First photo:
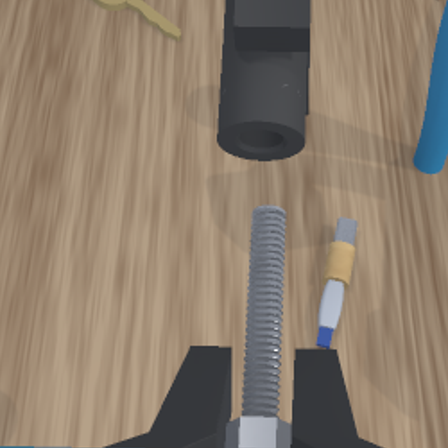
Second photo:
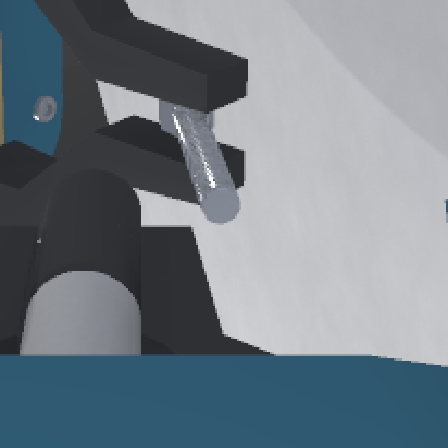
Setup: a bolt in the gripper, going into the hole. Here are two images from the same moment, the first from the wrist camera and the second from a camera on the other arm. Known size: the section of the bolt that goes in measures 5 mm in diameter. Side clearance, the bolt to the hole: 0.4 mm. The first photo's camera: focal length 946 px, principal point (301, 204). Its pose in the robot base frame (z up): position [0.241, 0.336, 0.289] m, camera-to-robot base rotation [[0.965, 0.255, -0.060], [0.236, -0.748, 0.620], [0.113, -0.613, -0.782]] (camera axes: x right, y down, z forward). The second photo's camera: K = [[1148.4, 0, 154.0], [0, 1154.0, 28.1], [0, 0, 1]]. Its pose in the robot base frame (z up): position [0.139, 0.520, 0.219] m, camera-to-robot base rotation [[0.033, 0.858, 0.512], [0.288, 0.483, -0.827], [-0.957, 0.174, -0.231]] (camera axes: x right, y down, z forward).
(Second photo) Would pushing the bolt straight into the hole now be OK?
Not yet. Swing the bolt's back end 5.4° right, pivoting on its leading end. Shift the bolt 15.3 mm left and 1.2 mm closer to the camera. Then push it straight in.

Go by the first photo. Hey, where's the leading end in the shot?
(269, 212)

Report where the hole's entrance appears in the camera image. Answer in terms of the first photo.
(261, 142)

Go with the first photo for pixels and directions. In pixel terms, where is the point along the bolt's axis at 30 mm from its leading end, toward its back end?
(259, 421)

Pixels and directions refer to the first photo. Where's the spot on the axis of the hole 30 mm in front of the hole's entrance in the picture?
(252, 373)

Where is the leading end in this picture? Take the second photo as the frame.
(221, 206)

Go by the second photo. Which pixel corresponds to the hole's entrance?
(93, 213)

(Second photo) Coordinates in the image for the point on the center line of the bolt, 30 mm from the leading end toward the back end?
(188, 115)

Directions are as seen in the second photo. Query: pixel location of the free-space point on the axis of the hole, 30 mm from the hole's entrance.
(102, 120)

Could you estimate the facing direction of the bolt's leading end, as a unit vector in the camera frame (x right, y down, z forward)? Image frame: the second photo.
[0.10, 0.29, -0.95]

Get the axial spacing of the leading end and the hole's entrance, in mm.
3.4 mm

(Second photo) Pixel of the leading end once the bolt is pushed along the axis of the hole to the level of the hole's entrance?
(223, 219)

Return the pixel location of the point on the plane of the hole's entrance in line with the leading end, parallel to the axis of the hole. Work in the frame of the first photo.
(269, 190)

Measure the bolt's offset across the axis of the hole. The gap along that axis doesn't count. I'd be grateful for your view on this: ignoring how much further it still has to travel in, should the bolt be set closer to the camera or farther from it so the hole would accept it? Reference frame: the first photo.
closer
